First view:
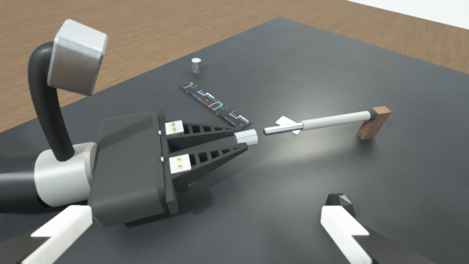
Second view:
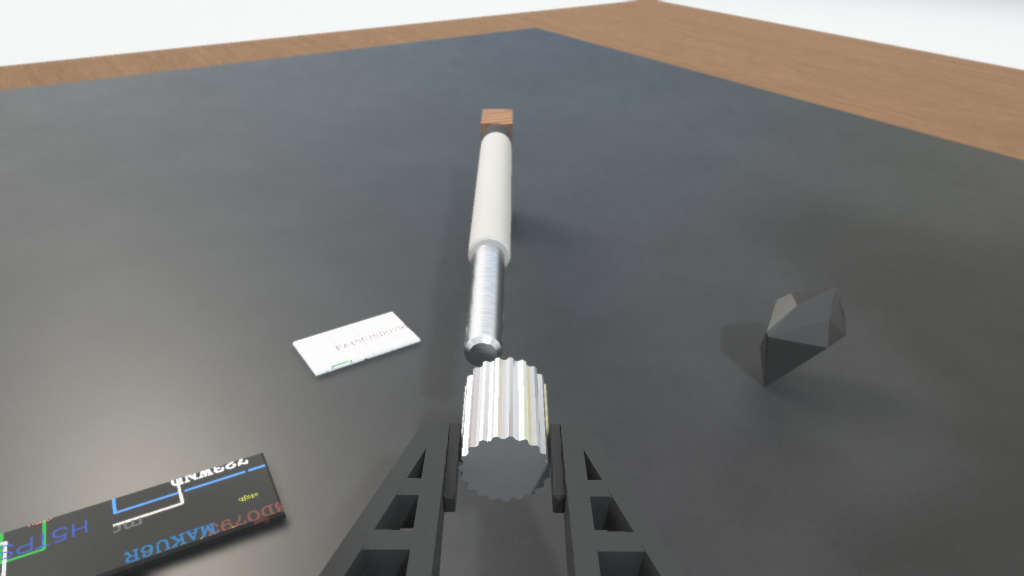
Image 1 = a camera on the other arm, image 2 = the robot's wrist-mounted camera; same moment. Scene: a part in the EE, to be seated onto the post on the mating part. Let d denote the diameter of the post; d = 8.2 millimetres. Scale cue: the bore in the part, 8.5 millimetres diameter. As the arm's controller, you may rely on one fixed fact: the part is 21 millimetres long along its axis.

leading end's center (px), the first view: (255, 136)
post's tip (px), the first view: (264, 131)
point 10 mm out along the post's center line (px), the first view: (255, 133)
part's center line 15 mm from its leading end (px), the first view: (241, 139)
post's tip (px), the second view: (482, 354)
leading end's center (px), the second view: (505, 389)
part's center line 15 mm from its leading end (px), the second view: (505, 444)
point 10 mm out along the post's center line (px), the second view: (481, 383)
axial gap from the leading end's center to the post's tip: 12.2 mm
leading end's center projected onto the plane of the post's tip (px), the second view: (506, 354)
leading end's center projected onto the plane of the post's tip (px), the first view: (265, 134)

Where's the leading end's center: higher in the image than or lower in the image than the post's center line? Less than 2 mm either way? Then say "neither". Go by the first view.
lower

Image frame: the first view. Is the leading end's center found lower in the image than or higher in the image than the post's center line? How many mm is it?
3.4 mm lower

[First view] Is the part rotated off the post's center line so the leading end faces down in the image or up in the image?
up

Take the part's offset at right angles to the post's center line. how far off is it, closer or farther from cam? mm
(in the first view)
closer, 3.5 mm

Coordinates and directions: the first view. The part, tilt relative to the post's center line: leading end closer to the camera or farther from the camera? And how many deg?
2° closer

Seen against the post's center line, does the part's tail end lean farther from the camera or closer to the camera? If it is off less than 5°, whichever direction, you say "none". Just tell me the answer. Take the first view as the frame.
none

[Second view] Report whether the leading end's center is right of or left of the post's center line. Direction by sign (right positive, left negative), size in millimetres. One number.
4.9
